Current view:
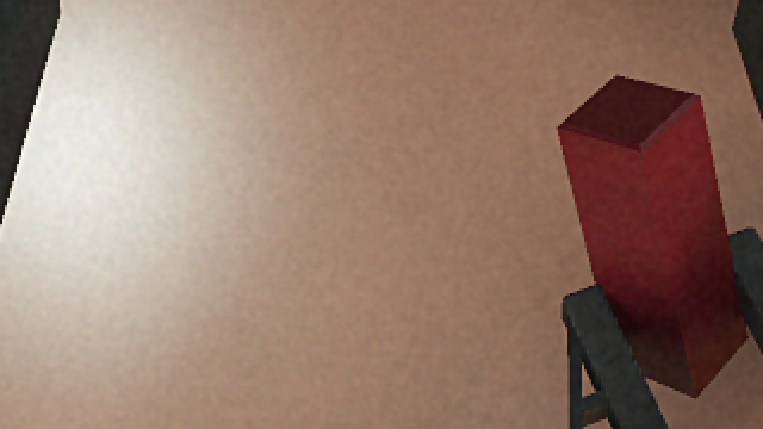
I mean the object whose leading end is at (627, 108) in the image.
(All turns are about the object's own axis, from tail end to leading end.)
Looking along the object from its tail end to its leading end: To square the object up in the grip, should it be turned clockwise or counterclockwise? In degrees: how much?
Counterclockwise, 32°
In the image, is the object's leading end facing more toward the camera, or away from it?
Toward
